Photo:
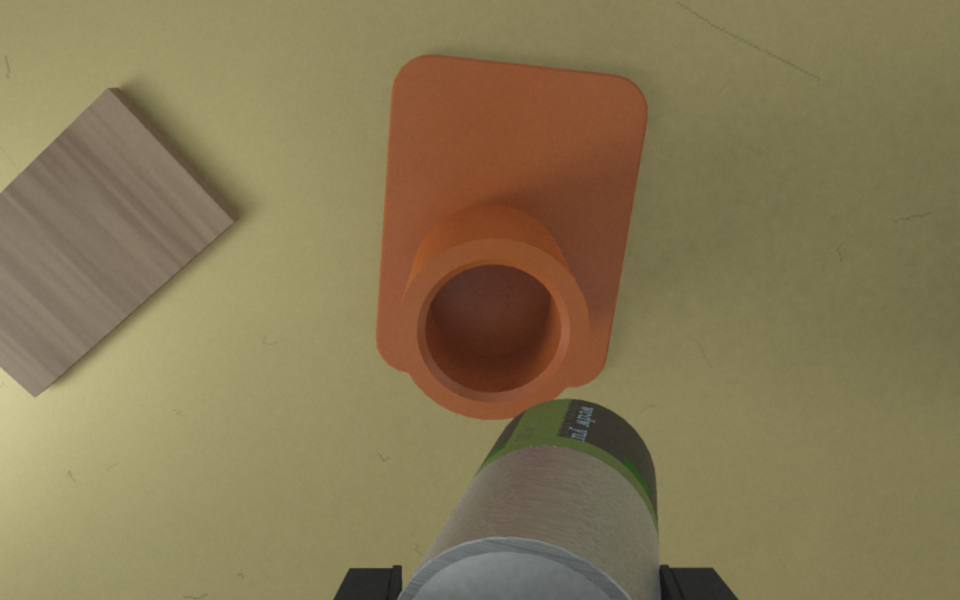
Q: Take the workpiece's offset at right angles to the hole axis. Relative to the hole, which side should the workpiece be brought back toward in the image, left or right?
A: Left
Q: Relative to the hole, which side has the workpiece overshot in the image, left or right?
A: Right
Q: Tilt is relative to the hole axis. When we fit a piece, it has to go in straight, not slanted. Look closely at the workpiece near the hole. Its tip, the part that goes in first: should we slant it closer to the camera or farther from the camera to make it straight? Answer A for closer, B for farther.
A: A
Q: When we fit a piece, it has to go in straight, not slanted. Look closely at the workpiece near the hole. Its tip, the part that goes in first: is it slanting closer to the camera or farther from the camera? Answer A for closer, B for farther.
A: B
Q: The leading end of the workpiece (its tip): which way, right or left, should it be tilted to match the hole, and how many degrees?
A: Left, 12°
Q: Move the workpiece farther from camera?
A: No
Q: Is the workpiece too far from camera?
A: Yes
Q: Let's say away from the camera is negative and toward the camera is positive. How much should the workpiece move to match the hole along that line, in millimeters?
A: +15.2 mm
